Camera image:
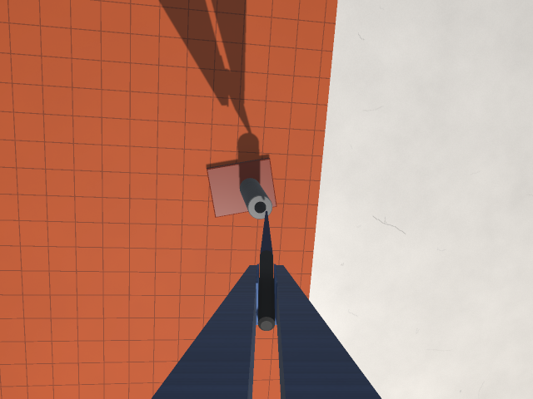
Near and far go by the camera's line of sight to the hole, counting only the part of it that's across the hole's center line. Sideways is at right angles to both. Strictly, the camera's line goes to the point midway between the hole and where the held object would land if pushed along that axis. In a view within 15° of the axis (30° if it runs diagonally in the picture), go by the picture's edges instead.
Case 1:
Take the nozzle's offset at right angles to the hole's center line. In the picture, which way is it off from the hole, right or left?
right

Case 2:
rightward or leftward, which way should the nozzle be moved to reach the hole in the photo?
leftward

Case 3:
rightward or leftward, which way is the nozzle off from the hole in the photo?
rightward

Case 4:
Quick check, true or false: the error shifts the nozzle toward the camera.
False

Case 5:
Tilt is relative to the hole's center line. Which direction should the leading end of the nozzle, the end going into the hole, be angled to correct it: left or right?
left

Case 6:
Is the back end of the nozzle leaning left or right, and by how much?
Left, 11°

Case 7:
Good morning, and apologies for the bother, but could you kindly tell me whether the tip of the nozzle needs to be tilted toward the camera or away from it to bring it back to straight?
Away

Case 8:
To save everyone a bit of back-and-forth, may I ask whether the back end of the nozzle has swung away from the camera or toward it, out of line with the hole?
Away

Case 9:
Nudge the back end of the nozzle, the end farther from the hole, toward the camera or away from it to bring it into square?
Toward the camera
